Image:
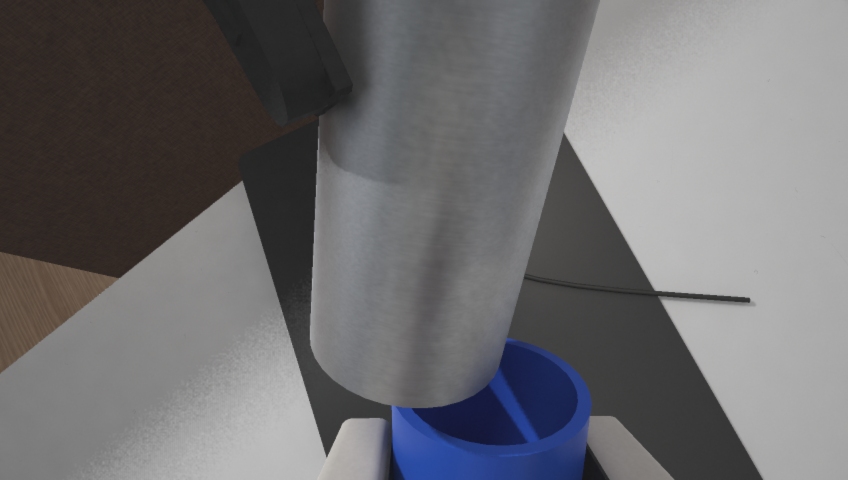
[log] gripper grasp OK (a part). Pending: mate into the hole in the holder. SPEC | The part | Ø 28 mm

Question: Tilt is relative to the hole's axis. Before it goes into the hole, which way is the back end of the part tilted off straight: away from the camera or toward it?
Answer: The back end is tilted 8° toward the camera.
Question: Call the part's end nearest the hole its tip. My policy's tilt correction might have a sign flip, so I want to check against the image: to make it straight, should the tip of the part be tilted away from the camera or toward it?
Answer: The tip should be tilted toward the camera.
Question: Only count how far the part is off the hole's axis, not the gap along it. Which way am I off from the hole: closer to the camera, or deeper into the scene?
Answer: Closer to the camera.
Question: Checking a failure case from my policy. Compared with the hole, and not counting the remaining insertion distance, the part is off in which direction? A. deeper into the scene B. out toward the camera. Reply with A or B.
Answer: B
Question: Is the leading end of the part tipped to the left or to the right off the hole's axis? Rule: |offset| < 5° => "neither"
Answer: Left
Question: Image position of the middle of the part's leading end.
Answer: (407, 335)
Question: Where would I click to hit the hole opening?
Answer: (488, 383)
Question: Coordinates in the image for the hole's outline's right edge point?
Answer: (575, 387)
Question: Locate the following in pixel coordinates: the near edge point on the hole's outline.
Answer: (495, 445)
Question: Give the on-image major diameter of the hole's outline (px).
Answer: 175 px
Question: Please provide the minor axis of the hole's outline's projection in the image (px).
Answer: 103 px
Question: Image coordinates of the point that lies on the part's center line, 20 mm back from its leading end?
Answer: (426, 211)
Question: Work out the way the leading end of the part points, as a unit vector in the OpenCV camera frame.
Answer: [-0.14, 0.89, 0.43]
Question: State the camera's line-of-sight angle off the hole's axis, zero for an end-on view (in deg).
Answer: 56°
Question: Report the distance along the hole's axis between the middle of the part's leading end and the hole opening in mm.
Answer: 11.9 mm
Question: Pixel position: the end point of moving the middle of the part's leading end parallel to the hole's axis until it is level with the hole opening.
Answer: (407, 403)
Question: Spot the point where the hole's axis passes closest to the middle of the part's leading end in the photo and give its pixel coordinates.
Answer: (491, 319)
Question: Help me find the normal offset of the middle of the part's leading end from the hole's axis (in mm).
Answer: 14.2 mm
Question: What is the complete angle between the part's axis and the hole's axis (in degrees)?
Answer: 12°
